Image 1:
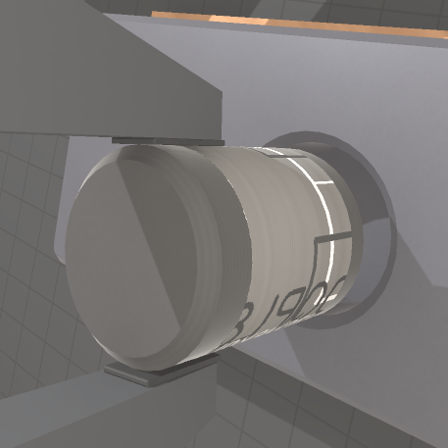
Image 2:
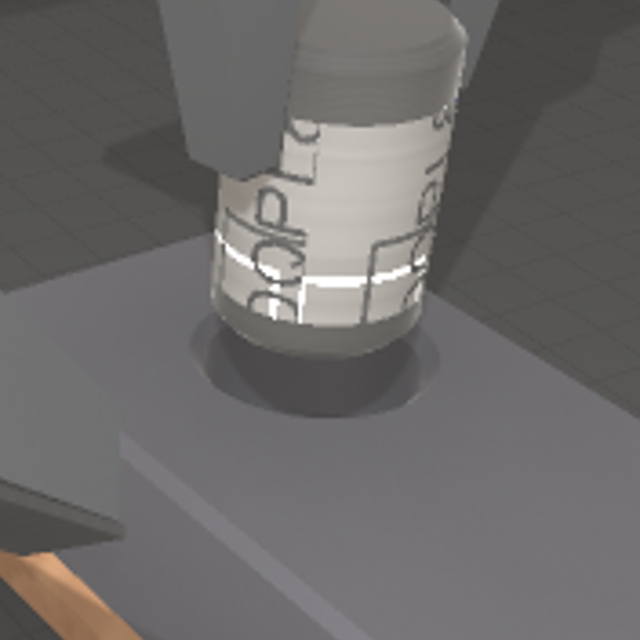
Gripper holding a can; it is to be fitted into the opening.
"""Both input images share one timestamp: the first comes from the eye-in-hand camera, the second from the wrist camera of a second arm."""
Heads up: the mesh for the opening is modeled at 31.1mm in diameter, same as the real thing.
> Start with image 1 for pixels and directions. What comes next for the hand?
Shift the can 1.0 mm away from the camera. Then slide it straight in.
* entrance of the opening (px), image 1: [305, 228]
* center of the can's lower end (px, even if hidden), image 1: [293, 230]
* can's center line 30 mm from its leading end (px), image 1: [175, 248]
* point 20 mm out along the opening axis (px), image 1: [237, 237]
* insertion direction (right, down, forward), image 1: [0.64, 0.08, 0.76]
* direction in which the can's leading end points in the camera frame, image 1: [0.64, 0.08, 0.76]
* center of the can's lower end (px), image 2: [313, 313]
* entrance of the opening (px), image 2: [314, 351]
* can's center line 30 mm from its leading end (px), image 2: [341, 92]
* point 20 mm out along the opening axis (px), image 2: [331, 213]
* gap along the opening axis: 5.4 mm
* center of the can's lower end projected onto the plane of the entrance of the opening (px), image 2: [309, 348]
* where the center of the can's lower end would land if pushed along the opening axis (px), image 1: [309, 228]
